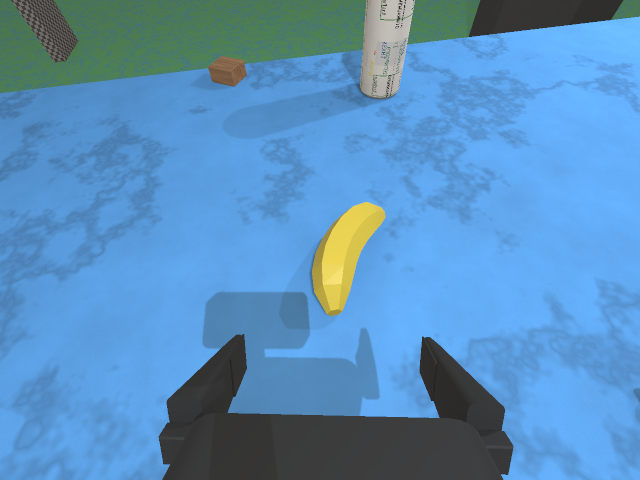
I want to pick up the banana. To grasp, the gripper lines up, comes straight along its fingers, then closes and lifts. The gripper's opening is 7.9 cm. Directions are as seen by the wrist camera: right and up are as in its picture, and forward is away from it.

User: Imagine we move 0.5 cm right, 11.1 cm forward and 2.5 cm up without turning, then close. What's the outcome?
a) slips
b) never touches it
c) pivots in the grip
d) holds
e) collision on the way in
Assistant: d
